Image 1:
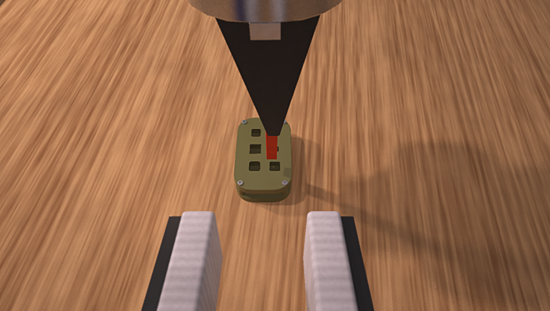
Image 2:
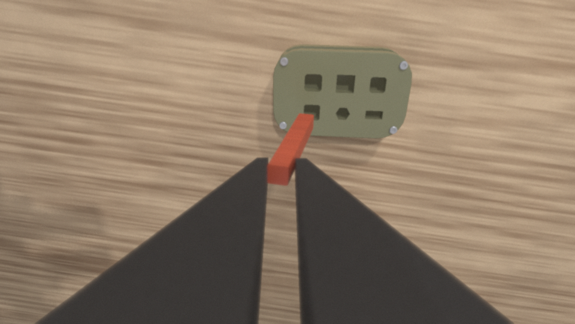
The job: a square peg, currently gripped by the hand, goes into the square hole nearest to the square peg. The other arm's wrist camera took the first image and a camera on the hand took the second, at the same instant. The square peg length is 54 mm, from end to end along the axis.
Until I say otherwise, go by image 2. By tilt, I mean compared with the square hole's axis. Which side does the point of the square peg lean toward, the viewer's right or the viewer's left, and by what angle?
The viewer's right, 9°
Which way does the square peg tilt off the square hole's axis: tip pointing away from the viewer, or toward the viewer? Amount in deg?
Toward, 1°
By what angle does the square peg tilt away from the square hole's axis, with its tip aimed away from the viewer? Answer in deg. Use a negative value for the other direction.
-1
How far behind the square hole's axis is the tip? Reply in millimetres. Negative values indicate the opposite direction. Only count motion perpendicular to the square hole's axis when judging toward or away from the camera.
-2
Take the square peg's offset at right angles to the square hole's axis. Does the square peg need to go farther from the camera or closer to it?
Farther from the camera, by 2 mm.
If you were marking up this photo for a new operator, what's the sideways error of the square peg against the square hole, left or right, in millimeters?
Left, 3 mm
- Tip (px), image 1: [271, 154]
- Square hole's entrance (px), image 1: [274, 166]
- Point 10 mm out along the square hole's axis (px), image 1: [274, 159]
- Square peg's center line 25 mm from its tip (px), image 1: [271, 138]
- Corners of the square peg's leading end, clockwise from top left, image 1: [266, 150], [276, 150], [276, 159], [266, 159]
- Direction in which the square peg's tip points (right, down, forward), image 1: [-0.01, 0.41, 0.91]
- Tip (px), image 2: [305, 121]
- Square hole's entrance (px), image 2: [311, 112]
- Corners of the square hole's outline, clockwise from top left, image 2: [304, 104], [320, 105], [319, 120], [303, 119]
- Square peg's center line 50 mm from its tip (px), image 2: [280, 169]
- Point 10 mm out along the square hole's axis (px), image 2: [311, 118]
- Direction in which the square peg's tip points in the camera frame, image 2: [0.22, -0.44, 0.87]
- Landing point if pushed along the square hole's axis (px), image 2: [306, 108]
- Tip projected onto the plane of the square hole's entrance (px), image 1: [272, 169]
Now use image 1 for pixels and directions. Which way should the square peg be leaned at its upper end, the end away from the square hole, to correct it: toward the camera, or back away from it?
Back away from it
